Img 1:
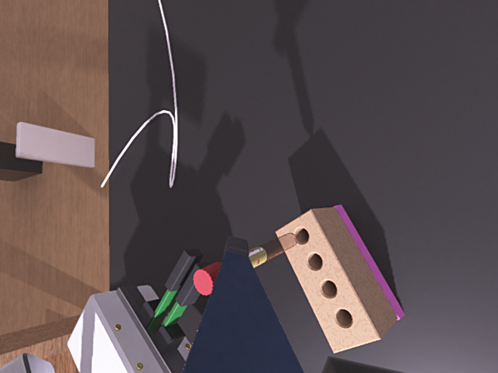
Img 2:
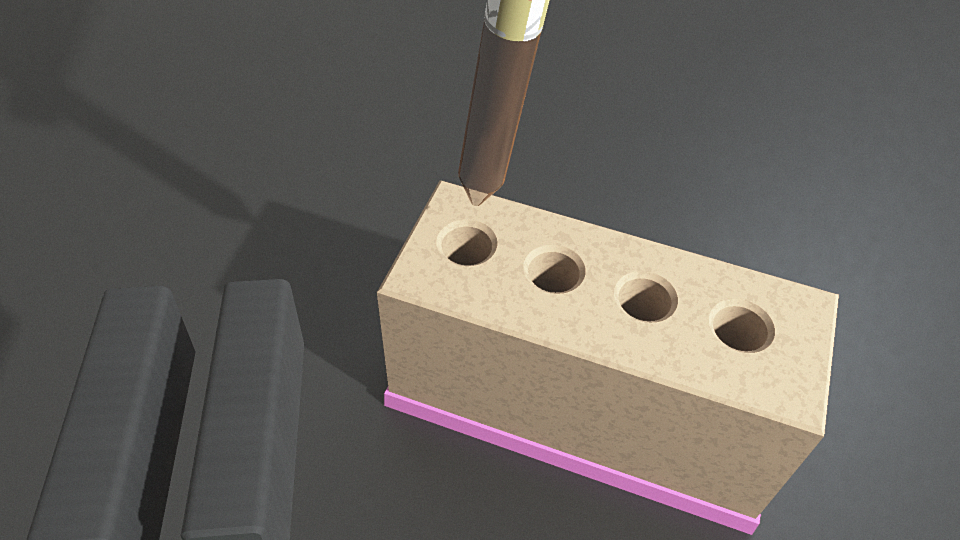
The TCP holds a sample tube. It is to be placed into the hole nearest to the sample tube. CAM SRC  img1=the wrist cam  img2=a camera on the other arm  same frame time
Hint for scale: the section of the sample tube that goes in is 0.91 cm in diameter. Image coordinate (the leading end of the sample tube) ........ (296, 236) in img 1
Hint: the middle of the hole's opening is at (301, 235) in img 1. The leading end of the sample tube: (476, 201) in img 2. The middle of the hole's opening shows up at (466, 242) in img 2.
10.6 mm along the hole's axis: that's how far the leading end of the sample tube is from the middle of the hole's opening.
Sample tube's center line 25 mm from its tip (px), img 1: (277, 246)
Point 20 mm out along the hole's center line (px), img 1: (286, 238)
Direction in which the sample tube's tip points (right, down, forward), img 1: [0.59, -0.10, 0.80]
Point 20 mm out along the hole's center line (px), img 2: (468, 174)
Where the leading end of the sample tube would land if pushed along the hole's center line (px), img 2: (474, 236)
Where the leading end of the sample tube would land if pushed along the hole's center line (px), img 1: (304, 235)

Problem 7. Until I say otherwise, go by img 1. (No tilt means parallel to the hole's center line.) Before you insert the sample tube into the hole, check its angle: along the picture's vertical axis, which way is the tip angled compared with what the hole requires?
Up

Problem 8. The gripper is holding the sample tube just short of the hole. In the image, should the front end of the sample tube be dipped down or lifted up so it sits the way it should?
down

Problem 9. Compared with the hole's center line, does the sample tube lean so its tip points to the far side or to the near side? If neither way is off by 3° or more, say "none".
none

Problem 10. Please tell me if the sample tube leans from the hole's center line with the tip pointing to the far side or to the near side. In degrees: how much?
1° to the far side

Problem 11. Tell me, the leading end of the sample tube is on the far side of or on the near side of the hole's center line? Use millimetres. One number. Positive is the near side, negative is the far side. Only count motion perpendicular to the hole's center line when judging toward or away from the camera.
2

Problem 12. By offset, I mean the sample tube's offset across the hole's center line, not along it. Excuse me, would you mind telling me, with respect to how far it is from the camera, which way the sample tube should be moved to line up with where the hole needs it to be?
Farther from the camera

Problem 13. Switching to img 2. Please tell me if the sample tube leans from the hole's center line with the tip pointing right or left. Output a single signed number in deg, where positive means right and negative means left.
-6

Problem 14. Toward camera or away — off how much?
2 mm away from the camera.

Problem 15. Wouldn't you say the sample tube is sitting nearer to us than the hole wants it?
No
